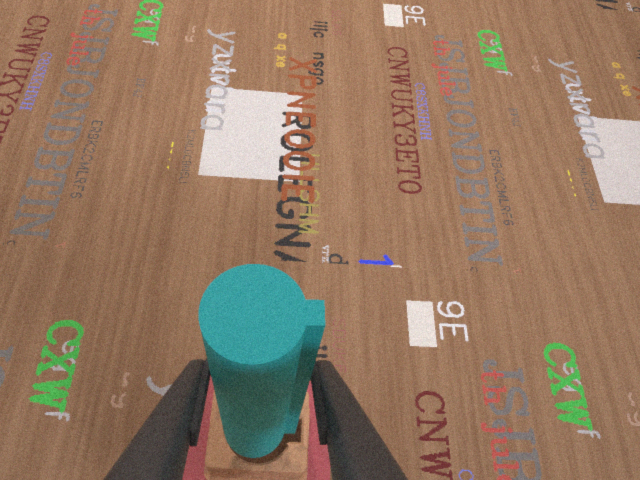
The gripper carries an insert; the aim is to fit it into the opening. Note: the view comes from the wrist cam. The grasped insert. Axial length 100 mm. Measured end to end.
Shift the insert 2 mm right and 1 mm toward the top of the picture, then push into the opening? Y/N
No. Roll the insert 3.4° clockwise, as seen from its rear end. Then make that move, and guide it straight in.
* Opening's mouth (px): [259, 427]
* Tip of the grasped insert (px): [254, 425]
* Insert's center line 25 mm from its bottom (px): [254, 407]
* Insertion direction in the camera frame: [-0.10, 0.51, 0.85]
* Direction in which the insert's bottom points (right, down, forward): [-0.10, 0.51, 0.85]
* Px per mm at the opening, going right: 2.7

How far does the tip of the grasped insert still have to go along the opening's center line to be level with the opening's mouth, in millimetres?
Can't tell exactly when looking along the axis: about 0 to 23 mm. A side view would settle it.
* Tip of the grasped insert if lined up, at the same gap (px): [259, 421]
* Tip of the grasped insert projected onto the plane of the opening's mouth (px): [254, 431]
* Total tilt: 0.0°
